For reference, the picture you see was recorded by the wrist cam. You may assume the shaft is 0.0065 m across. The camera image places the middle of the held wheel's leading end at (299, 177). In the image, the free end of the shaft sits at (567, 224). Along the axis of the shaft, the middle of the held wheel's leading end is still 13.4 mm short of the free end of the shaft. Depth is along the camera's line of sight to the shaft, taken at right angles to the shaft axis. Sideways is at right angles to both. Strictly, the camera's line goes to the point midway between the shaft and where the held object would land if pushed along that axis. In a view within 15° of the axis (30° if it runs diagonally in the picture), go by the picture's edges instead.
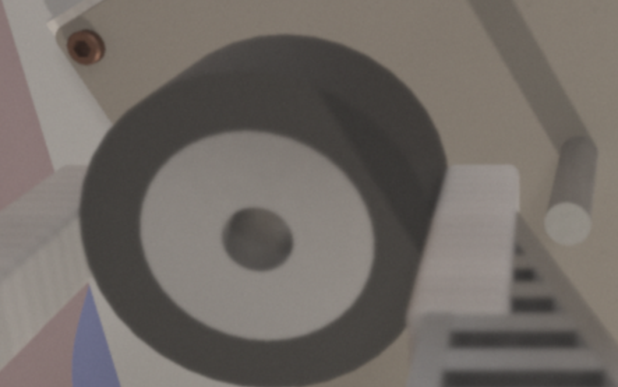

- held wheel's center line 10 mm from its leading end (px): (273, 216)
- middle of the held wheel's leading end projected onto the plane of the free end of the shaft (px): (338, 138)
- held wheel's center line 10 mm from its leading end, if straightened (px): (263, 214)

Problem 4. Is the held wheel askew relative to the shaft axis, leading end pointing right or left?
left

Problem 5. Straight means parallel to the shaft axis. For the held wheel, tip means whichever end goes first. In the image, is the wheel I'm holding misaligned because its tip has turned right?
No
